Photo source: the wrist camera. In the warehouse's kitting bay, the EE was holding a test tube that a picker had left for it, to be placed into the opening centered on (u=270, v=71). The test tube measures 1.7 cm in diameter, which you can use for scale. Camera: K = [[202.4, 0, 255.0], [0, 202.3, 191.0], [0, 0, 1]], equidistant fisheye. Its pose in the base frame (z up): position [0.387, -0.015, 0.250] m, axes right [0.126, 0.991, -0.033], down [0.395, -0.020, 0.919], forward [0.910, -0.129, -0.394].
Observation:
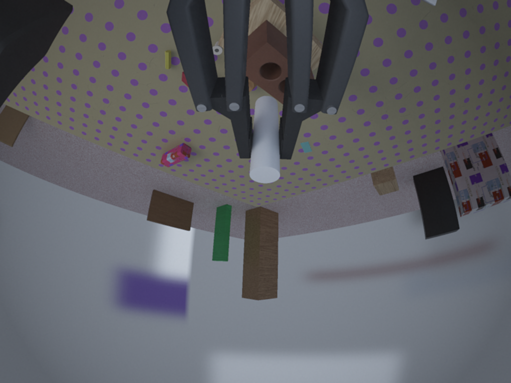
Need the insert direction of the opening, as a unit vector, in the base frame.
[0.00, 0.00, -1.00]
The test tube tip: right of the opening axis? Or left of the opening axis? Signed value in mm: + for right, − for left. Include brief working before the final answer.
Tip at [266, 104], opening at [270, 71]
Gap along the axis ≈ 30.0 mm
Pushed straight in, it lands at [266, 81]
Its miss has a component of 4.5 px left
Scale that way ≈ 1.19 px/mm
Offset = 4.5 / 1.19 = 3.8 mm
So: -3.8
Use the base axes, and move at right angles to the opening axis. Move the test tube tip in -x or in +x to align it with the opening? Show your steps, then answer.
Move right ≈ 3.8 mm, along [0.07, 1.00, 0.00]
Move away from the camera ≈ -10.4 mm, along [1.00, -0.07, 0.00]
x: 3.8 × 0.07 + -10.4 × 1.0 = -10.1 mm
So: -x
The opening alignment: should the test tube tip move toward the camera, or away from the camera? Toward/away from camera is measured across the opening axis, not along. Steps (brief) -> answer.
Tip at [266, 104], opening at [270, 71]
Gap along the axis ≈ 30.0 mm
Pushed straight in, it lands at [266, 81]
Its miss has a component of 9.8 px away from the camera
Scale that way ≈ 0.94 px/mm
Offset = 9.8 / 0.94 = 10.4 mm
So: toward
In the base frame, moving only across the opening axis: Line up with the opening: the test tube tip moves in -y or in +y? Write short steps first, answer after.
Move right ≈ 3.8 mm, along [0.07, 1.00, 0.00]
Move away from the camera ≈ -10.4 mm, along [1.00, -0.07, 0.00]
y: 3.8 × 1.0 + -10.4 × -0.07 = 4.5 mm
So: +y
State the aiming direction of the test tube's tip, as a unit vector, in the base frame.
[0.10, 0.00, -1.00]
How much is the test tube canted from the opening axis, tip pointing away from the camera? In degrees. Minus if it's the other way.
5
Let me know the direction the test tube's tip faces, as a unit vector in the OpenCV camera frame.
[0.05, -0.88, 0.48]
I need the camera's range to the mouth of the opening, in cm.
17.6 cm
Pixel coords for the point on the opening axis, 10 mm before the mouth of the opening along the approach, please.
[270, 78]
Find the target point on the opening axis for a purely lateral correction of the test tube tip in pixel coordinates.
[271, 93]
